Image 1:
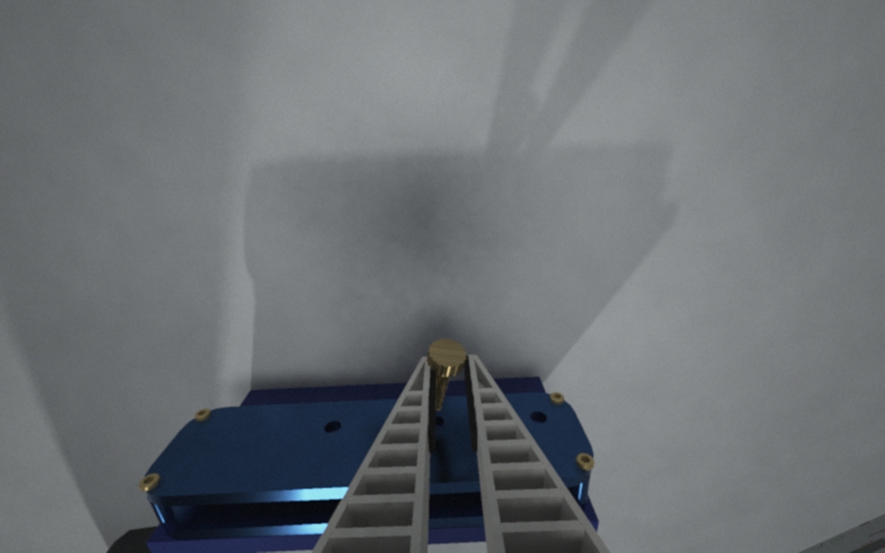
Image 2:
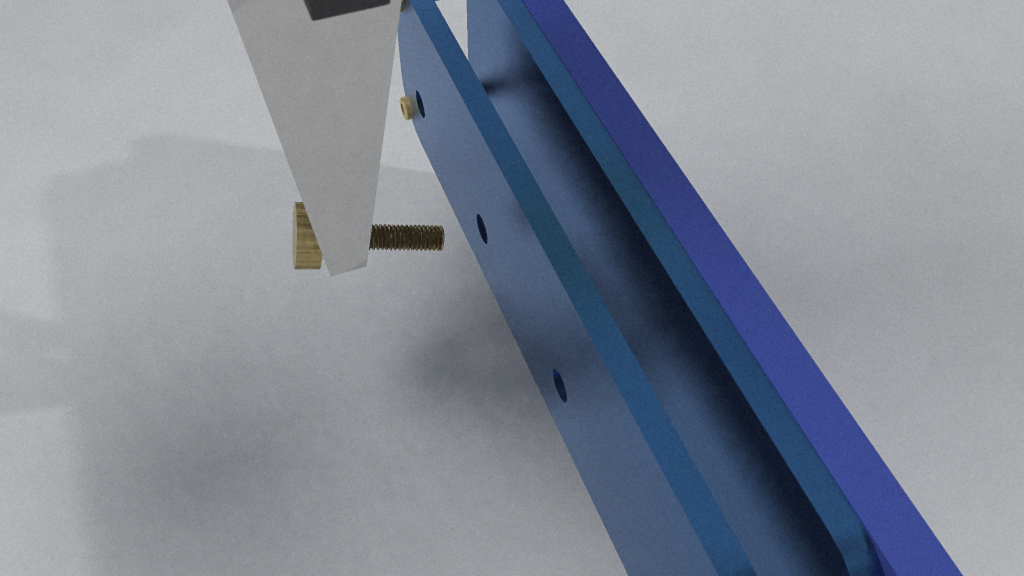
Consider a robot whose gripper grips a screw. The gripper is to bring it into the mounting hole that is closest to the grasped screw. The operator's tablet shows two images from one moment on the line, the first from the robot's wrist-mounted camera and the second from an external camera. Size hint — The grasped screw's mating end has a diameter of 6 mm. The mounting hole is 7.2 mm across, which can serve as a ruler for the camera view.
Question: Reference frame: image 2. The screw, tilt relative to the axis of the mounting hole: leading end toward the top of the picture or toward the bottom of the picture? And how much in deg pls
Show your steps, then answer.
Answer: Leading end at (441, 238)
30 mm back along its center line: (304, 235)
If it were straight, that would be at (310, 275)
The difference has a component of 40.0 px toward the top of the picture
At about 4.66 px/mm, that's 40.0 / 4.66 = 8.6 mm
Its rear end leans asin(8.6 / 30) = 17° that way, so its leading end points toward the bottom of the picture
So: Down, 17°

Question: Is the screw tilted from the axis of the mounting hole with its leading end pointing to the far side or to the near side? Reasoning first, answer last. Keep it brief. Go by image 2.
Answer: If it were straight, the screw would be seen about 80° from end-on
It's seen about 78° from end-on
Its rear end leans 80 - 78 = 2° to the near side, so its leading end points to the far side
So: Far side
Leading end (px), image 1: (434, 405)
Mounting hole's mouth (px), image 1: (435, 422)
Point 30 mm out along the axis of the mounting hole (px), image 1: (432, 364)
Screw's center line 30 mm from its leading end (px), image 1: (446, 356)
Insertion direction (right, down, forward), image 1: [0.04, 0.92, 0.38]
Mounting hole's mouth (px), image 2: (482, 229)
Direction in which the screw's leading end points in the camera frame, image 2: [0.96, 0.00, 0.29]
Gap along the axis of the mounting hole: 9.6 mm
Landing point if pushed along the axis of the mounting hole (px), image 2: (481, 226)
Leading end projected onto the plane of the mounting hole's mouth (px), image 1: (436, 423)
